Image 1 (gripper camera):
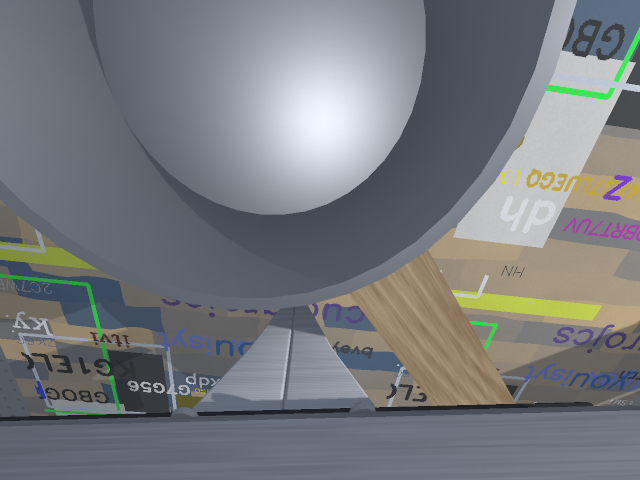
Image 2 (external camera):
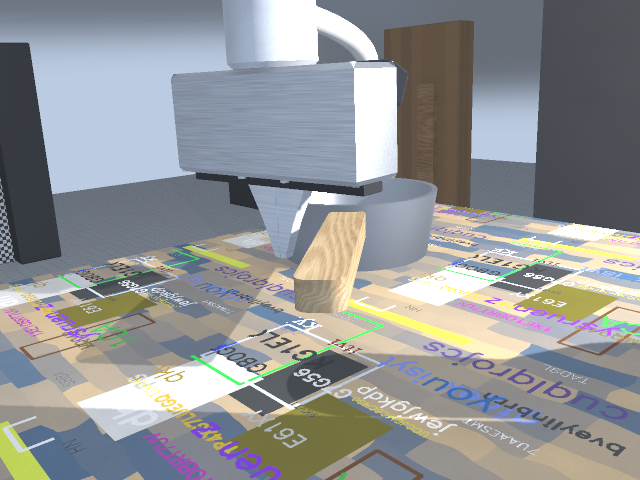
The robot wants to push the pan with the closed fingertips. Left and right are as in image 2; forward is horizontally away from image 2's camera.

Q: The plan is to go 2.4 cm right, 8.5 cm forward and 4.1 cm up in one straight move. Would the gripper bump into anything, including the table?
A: Yes
